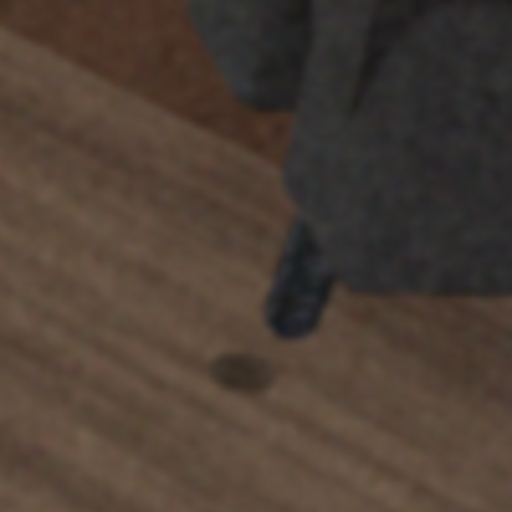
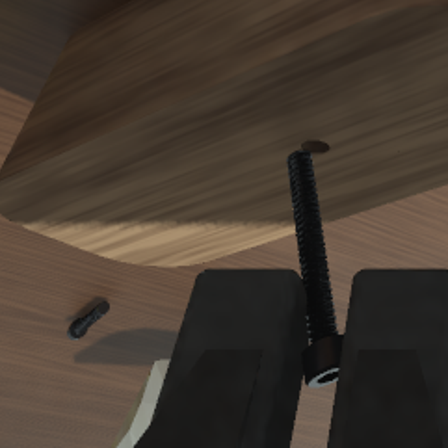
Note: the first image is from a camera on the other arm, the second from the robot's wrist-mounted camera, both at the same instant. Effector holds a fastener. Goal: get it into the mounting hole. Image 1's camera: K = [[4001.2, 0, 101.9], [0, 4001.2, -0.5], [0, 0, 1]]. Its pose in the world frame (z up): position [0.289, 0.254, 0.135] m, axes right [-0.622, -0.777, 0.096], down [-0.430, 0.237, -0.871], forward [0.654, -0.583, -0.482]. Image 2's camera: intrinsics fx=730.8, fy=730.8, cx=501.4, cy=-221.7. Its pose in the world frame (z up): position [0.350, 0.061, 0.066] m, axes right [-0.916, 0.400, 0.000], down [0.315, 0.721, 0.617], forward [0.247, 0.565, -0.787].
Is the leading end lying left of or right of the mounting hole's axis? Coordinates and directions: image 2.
Left

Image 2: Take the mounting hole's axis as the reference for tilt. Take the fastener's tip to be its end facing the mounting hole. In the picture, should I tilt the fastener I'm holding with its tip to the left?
No

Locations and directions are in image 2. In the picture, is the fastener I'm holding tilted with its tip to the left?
Yes

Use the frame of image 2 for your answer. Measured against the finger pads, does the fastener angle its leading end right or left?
Left

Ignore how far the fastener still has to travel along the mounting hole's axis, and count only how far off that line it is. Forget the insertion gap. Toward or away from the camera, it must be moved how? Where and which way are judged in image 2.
Away from the camera
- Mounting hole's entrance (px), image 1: (242, 372)
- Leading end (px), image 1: (290, 319)
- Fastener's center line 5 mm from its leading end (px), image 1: (310, 259)
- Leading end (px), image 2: (298, 155)
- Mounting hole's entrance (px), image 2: (315, 146)
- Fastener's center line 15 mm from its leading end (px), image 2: (318, 293)
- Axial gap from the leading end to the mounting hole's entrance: 2 mm
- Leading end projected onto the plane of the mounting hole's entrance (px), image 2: (302, 136)
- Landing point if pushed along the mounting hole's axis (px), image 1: (284, 355)
